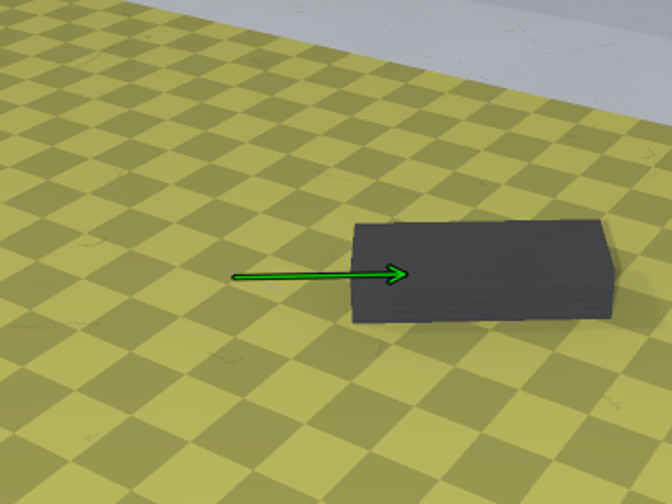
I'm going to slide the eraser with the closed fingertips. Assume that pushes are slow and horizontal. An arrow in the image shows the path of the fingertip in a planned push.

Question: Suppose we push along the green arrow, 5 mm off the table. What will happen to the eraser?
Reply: It slides along with almost no turn.

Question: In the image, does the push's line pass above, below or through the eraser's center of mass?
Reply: Through it

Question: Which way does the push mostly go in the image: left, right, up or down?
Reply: right
